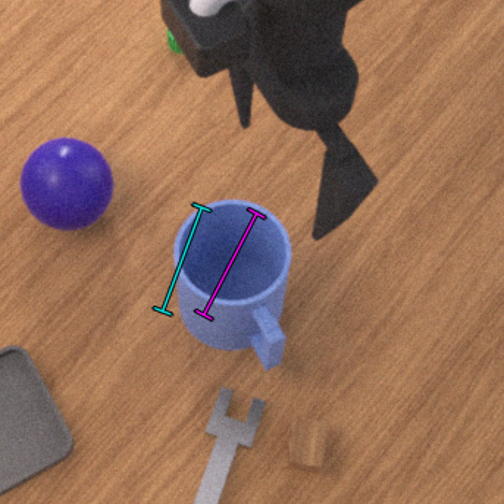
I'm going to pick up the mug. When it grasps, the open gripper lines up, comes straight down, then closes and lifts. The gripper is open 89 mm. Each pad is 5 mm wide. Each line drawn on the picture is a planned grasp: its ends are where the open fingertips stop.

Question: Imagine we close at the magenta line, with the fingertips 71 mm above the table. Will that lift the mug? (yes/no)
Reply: yes
